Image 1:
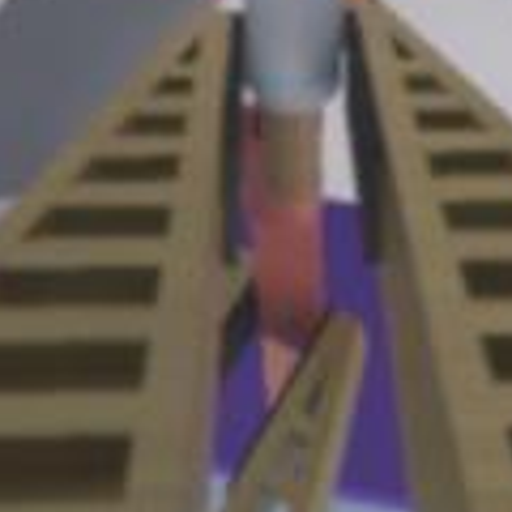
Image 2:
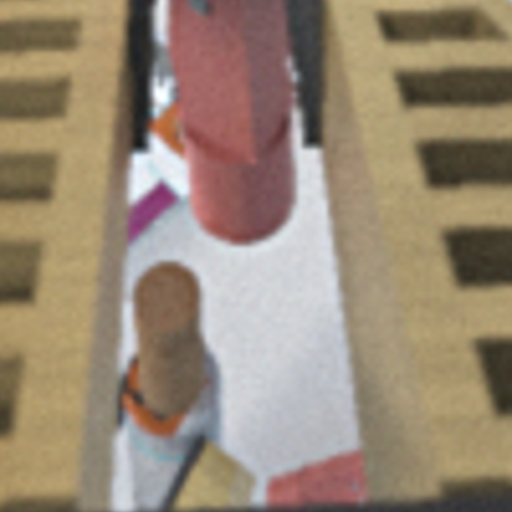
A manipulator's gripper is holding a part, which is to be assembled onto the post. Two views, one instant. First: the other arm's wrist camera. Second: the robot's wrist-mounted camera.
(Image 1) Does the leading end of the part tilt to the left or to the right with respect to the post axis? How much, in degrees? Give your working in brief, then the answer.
Leading end at (278, 123)
50 mm back along its center line: (292, 317)
If it were straight, that would be at (278, 314)
The difference has a component of 14.2 px to the right
At about 5.44 px/mm, that's 14.2 / 5.44 = 2.6 mm
Its rear end leans asin(2.6 / 50) = 3° that way, so its leading end points to the left
Answer: Left, 3°
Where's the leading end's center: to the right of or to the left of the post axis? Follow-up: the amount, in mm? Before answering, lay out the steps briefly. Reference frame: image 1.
Leading end at (278, 123), post at (292, 182)
Gap along the axis ≈ 3.3 mm
Pushed straight on, it lands at (278, 108)
Its miss has a component of 14.4 px to the left
Scale that way ≈ 6.57 px/mm
Offset = 14.4 / 6.57 = 2.2 mm
Answer: Left, 2.2 mm
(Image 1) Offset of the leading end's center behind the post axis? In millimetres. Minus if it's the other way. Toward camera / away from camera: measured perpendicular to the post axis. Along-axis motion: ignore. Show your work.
Image 1: leading end at (278, 123), post at (292, 182)
Image 2: leading end at (243, 194), post at (166, 295)
Let g be the gap along the axis, d the offset away from image 1's camera, and s the offset to the right in image 1
s ≈ -2.2 mm
In image 1 it looks -8.9 mm out along the axis: 0.63 g - 0.77 d - 0.01 s = -8.9
In image 2 it looks 10.2 mm out along the axis: 0.47 g + 0.69 d + 0.55 s = 10.2
Solving: g = 3.3 mm, d = 14.3 mm
Answer: +14.3
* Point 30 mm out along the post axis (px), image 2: (157, 146)
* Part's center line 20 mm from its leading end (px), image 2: (235, 94)
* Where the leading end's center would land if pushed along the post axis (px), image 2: (243, 210)
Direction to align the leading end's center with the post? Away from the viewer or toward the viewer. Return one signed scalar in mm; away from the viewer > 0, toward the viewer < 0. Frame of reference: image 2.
-10.4
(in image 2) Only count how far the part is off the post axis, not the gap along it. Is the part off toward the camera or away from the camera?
away from the camera
